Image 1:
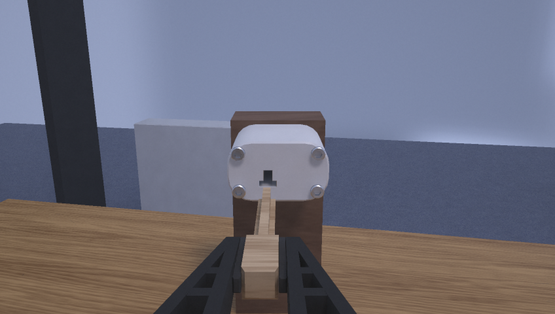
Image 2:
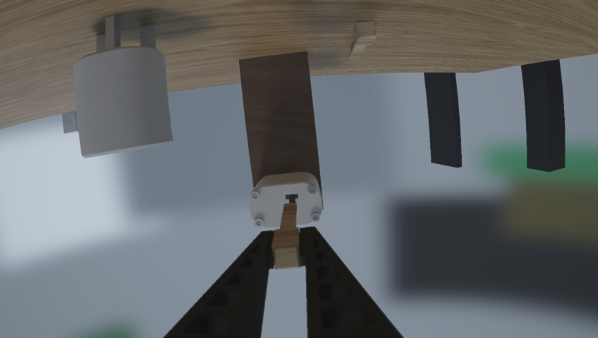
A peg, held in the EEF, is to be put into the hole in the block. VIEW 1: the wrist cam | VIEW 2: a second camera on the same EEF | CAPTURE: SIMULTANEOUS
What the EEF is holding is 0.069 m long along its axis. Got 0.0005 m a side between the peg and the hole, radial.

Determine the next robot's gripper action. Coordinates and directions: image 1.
It's lined up and straight, so push it straight in.
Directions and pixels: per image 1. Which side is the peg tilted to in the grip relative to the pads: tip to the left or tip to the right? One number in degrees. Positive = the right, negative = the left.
0
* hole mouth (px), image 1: (267, 178)
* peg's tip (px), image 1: (267, 195)
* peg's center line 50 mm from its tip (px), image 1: (262, 252)
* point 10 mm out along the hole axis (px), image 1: (267, 185)
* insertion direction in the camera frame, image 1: [0.00, -0.27, 0.96]
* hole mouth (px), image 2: (292, 200)
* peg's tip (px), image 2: (291, 209)
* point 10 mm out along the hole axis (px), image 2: (291, 204)
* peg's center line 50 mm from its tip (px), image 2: (288, 240)
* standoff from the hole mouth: 21.4 mm
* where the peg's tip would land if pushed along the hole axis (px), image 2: (292, 200)
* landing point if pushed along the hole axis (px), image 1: (268, 179)
